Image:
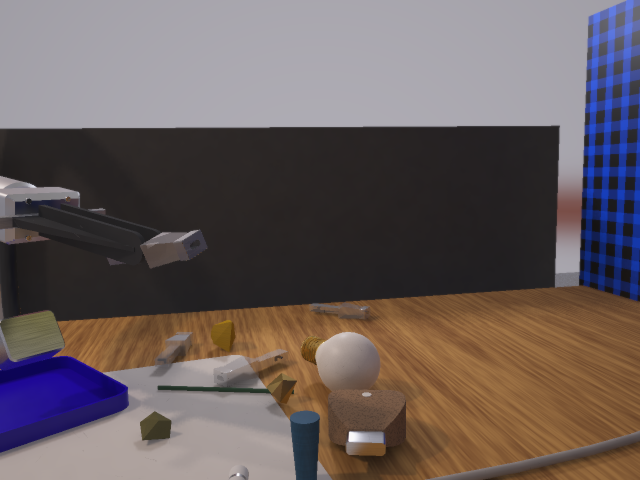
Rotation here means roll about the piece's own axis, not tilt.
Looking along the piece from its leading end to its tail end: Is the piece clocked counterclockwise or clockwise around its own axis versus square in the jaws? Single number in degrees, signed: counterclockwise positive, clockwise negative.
17.9
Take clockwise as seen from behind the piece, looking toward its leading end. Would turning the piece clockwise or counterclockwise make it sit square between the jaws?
counterclockwise
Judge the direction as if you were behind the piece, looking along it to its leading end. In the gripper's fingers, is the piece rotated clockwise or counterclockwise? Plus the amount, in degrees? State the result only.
17.9 degrees clockwise
